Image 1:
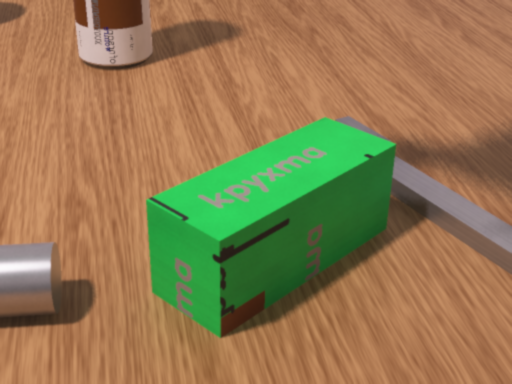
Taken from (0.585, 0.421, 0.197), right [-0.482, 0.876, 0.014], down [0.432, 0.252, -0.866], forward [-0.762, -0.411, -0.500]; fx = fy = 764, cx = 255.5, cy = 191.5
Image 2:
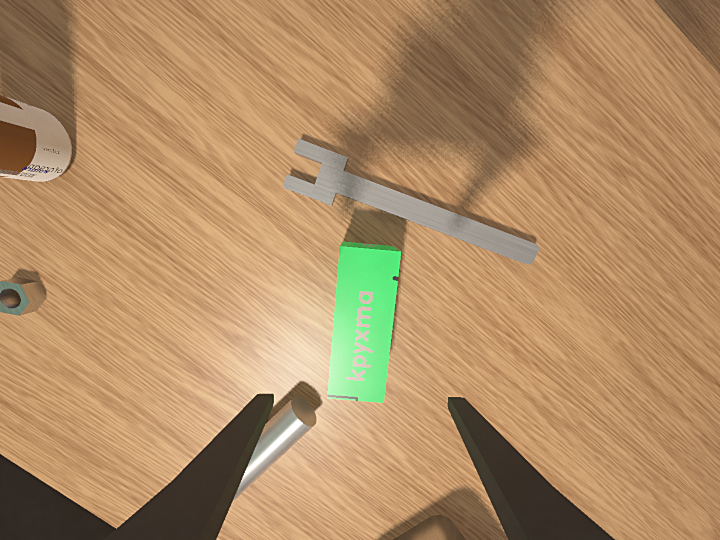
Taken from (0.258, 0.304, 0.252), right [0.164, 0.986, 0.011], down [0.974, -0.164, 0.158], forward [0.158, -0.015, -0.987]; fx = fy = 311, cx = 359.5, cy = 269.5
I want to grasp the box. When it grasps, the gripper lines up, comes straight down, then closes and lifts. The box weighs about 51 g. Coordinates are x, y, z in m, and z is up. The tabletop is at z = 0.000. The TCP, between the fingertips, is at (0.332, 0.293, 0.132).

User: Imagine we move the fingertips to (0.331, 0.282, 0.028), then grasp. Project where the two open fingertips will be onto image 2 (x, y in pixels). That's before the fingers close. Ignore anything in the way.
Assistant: (295, 320) and (393, 323)

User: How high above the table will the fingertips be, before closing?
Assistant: 0.028 m

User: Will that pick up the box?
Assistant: Yes

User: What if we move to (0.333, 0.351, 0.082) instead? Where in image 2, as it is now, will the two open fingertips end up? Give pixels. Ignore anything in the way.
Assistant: (396, 335) and (522, 338)

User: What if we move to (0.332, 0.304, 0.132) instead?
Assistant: (300, 394) and (474, 397)
